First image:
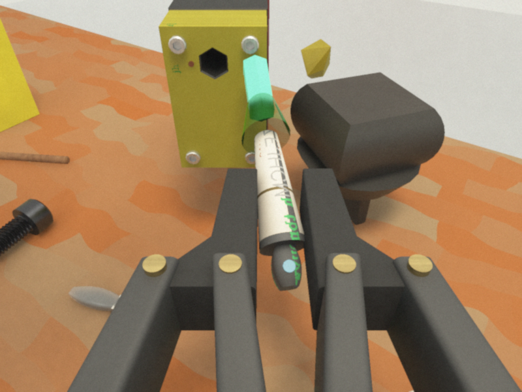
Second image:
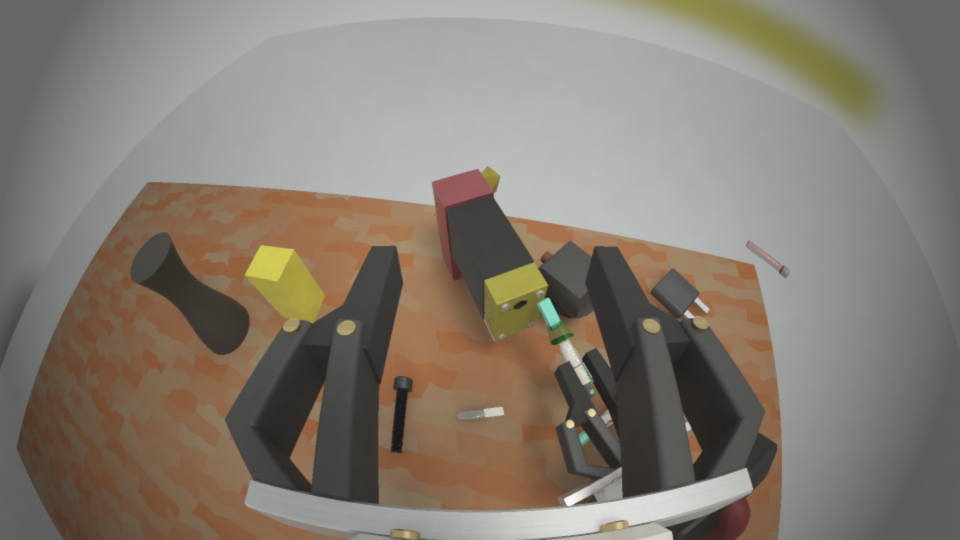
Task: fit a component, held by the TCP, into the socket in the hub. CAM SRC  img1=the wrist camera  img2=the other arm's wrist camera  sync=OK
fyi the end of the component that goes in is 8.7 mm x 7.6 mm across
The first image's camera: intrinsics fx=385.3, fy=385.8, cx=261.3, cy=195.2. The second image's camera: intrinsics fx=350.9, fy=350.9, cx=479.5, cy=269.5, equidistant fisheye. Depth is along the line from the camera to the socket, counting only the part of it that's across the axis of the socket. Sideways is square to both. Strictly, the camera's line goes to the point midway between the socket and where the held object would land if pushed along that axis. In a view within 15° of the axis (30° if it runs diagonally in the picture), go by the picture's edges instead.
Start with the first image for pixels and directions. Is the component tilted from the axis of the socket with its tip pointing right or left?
Left
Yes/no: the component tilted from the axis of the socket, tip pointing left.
Yes
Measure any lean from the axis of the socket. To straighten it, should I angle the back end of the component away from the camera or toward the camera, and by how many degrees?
Toward the camera, 27 degrees
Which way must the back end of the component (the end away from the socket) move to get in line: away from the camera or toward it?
Toward it
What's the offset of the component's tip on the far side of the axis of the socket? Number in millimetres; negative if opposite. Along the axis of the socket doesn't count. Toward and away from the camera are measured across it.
-4.0
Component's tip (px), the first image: (254, 63)
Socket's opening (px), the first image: (213, 63)
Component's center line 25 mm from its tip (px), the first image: (264, 129)
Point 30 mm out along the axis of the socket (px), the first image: (203, 105)
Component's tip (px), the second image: (542, 300)
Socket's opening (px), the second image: (520, 304)
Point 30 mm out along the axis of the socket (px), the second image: (542, 344)
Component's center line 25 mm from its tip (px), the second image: (559, 334)
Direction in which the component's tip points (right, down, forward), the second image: [-0.46, -0.89, 0.04]
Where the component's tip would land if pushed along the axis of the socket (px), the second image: (539, 296)
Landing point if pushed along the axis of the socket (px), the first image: (254, 59)
